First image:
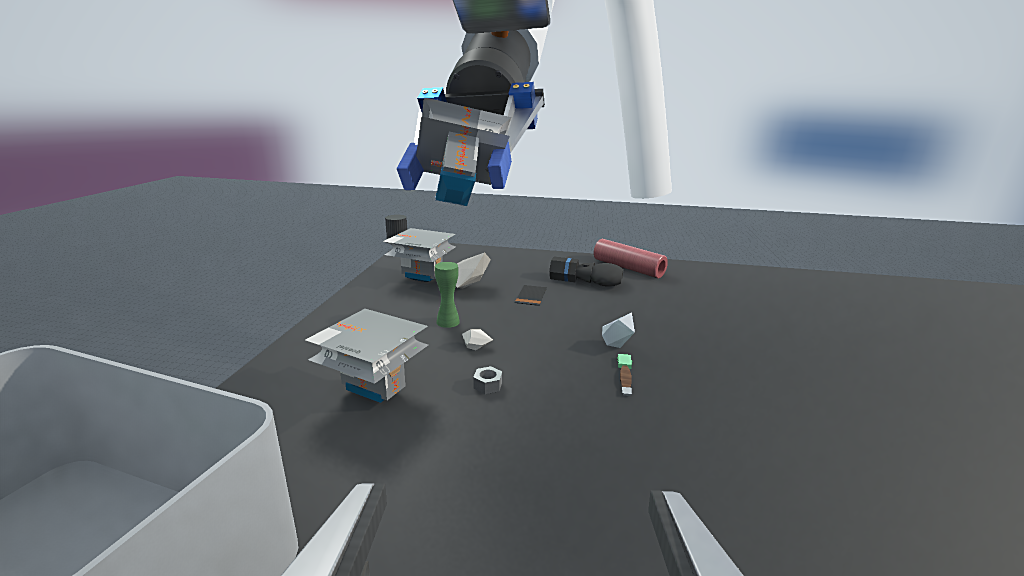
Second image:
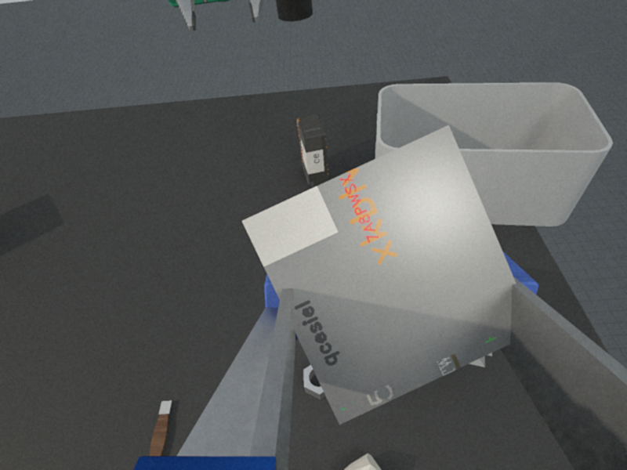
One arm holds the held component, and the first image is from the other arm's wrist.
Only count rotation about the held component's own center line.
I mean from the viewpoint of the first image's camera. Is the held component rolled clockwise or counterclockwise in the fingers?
clockwise
